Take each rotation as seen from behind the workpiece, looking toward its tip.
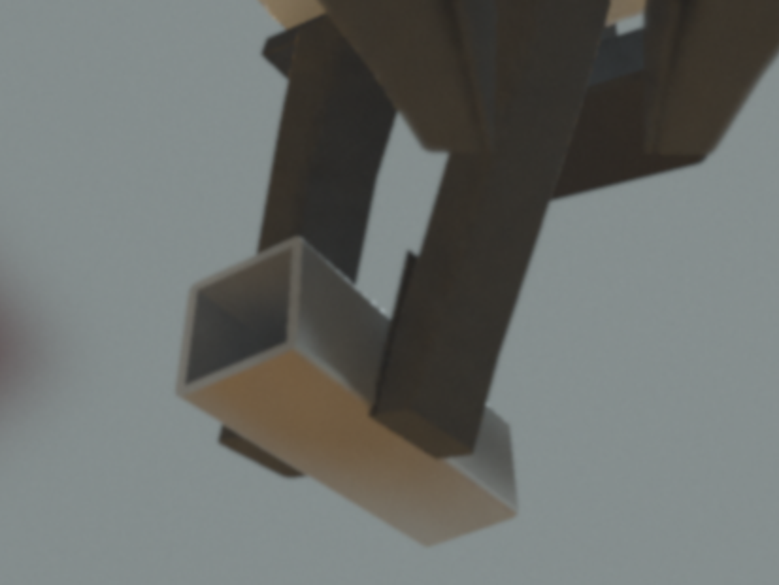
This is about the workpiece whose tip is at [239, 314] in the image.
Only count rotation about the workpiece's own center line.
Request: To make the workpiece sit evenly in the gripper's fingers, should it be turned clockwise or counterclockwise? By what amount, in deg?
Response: counterclockwise, 15.5°
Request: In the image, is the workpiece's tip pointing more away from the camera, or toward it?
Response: toward
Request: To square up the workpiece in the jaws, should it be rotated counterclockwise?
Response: yes
